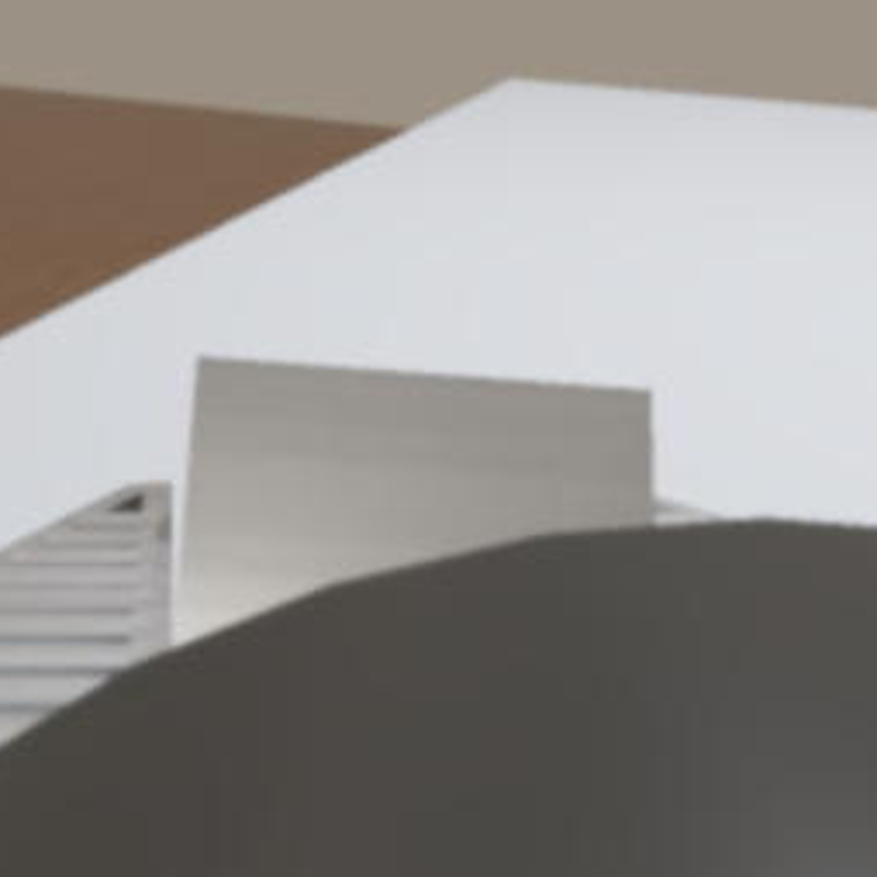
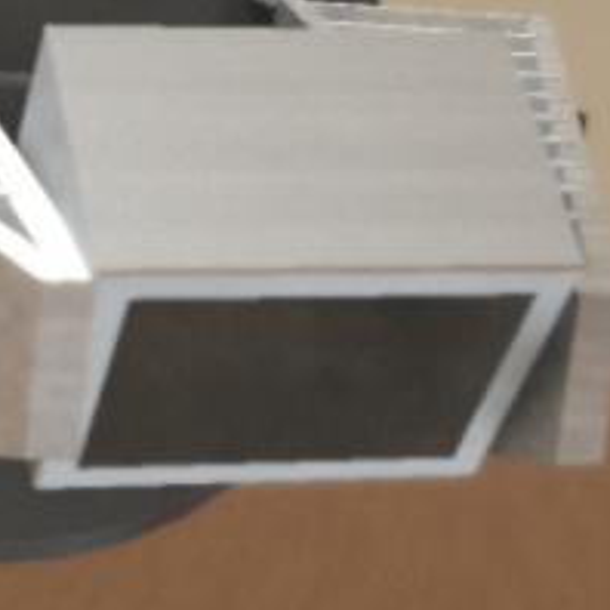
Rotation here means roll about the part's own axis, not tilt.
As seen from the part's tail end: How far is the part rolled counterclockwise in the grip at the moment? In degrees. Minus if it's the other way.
-4.8
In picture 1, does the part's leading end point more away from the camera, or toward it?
Away
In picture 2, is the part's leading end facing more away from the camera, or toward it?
Toward
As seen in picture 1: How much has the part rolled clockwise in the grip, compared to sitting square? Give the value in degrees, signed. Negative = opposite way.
4.8
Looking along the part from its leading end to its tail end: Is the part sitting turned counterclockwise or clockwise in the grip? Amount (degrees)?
4.8° counterclockwise
